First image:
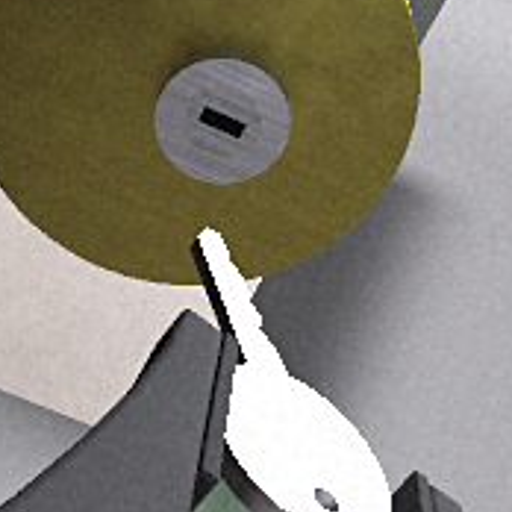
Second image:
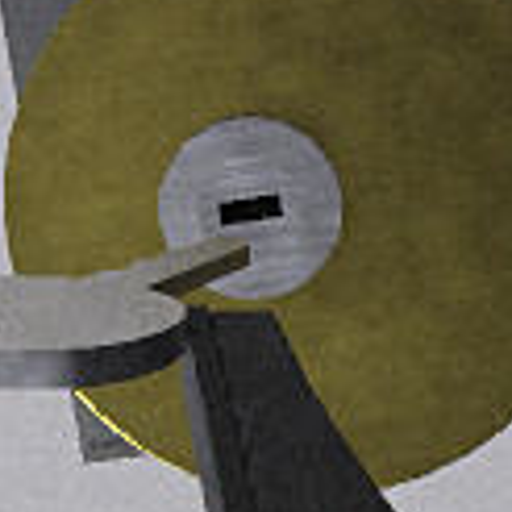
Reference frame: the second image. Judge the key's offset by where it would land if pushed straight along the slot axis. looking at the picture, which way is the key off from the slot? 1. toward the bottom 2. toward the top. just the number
2

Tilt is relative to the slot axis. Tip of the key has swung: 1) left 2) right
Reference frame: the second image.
2

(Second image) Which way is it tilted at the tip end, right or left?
right

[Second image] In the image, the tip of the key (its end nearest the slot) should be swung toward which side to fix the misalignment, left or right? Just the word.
left

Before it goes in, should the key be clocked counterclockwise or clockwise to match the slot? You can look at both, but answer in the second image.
counterclockwise

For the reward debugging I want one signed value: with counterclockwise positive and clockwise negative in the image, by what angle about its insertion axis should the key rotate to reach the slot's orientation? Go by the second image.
11°
